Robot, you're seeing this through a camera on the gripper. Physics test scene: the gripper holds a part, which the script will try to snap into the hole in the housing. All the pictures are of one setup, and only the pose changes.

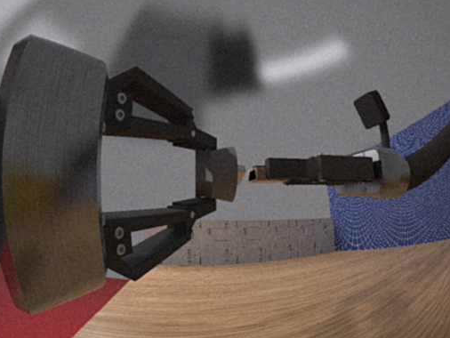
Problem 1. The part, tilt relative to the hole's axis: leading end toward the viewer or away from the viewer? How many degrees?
away, 2 degrees

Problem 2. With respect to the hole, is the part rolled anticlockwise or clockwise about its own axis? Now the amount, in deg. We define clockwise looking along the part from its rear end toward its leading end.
anticlockwise, 21 degrees

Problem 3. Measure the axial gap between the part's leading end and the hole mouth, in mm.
11.3 mm

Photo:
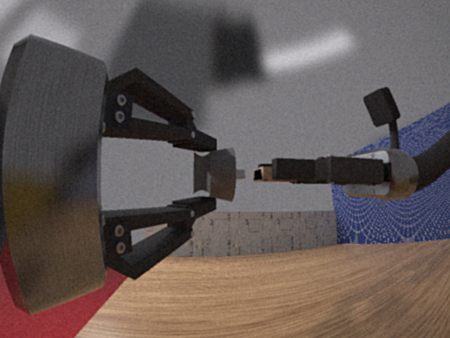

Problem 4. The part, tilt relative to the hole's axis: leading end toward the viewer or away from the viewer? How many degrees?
0 degrees

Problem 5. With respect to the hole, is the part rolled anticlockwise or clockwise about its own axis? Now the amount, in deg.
0 degrees

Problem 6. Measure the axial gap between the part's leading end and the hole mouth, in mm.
14.3 mm

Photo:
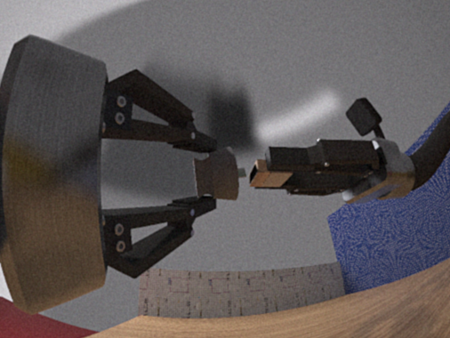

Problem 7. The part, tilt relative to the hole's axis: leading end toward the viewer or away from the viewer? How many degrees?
away, 3 degrees

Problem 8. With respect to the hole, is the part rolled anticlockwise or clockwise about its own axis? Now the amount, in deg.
clockwise, 24 degrees

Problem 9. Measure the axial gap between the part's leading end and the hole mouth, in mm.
9.8 mm
